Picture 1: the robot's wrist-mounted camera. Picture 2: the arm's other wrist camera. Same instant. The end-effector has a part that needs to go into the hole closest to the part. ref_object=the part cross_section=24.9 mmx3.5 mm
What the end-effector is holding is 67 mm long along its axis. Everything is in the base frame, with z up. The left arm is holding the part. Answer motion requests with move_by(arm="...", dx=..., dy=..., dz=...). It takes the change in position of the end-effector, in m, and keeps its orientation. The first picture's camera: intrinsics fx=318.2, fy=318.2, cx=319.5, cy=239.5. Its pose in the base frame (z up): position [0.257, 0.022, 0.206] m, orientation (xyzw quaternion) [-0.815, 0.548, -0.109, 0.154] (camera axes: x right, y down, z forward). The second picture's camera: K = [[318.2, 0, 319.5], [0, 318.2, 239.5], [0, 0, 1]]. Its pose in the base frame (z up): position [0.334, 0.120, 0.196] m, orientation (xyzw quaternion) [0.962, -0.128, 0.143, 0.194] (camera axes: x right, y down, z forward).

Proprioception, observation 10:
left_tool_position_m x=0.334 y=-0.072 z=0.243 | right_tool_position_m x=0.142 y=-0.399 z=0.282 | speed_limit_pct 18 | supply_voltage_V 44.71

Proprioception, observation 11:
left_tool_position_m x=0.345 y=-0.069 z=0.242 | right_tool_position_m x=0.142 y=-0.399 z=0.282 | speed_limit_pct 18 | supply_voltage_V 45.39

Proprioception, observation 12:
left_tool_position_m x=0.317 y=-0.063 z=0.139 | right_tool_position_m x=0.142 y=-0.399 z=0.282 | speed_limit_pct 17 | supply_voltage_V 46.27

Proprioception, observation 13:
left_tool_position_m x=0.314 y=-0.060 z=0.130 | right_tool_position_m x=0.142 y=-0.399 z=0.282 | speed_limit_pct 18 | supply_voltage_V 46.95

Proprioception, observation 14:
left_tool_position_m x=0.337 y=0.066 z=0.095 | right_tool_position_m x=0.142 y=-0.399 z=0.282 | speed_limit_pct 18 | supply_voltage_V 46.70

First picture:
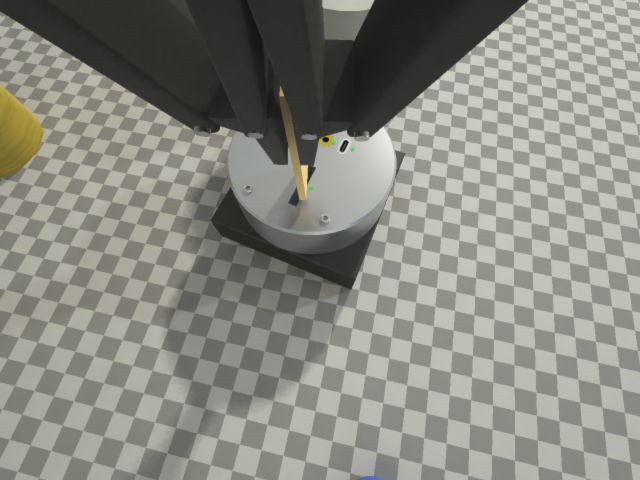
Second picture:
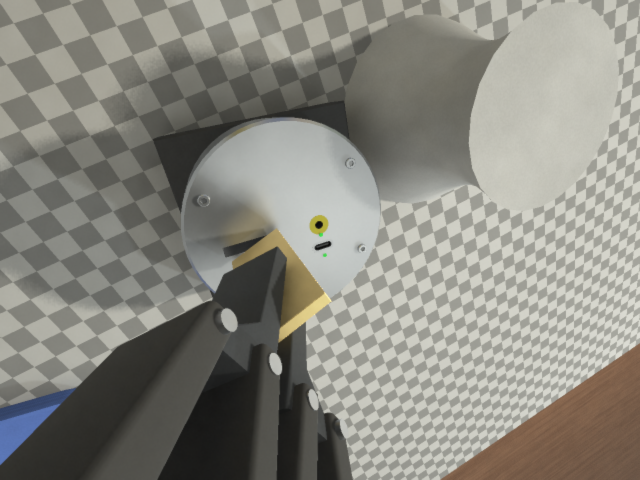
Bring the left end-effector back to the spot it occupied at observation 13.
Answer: move_by(arm="left", dx=-0.023, dy=-0.126, dz=0.035)

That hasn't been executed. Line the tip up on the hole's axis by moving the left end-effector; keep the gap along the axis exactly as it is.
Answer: move_by(arm="left", dx=-0.001, dy=0.001, dz=0.000)
